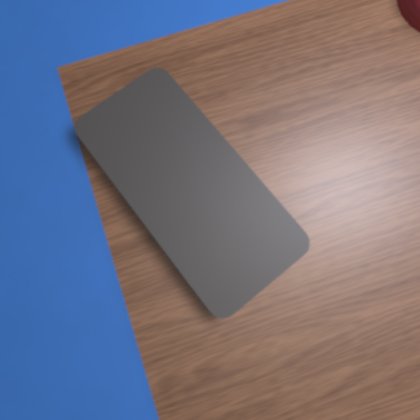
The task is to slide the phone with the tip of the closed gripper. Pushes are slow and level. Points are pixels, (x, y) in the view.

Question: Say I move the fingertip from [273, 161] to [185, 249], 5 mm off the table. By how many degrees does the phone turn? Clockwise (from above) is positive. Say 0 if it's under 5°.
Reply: 41
